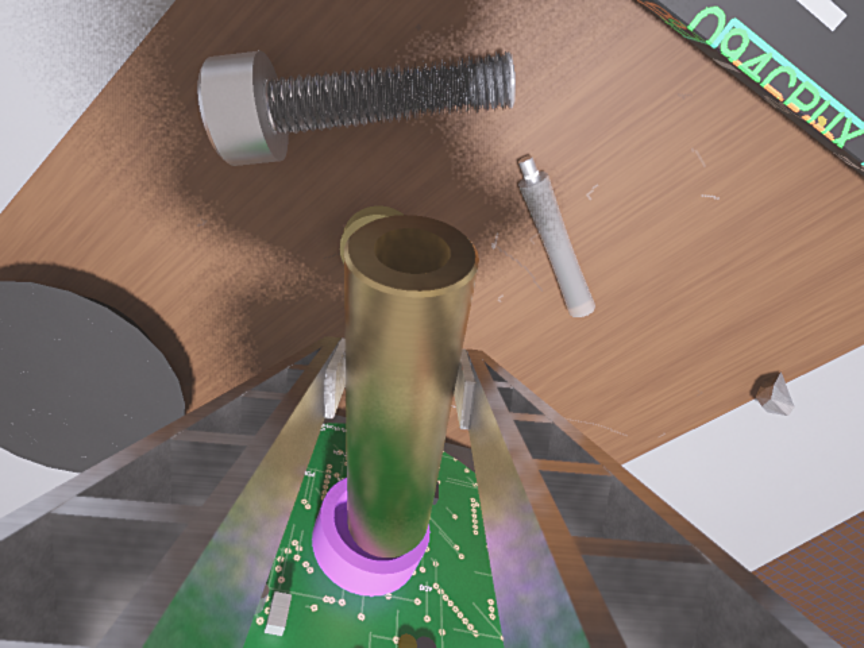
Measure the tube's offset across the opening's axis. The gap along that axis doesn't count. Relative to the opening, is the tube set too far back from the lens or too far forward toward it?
Too far forward toward the lens, 2.0 mm.
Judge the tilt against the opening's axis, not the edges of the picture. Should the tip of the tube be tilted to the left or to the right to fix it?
The tip should be tilted to the left.
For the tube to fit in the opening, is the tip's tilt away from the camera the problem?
Yes
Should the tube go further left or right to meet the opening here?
left
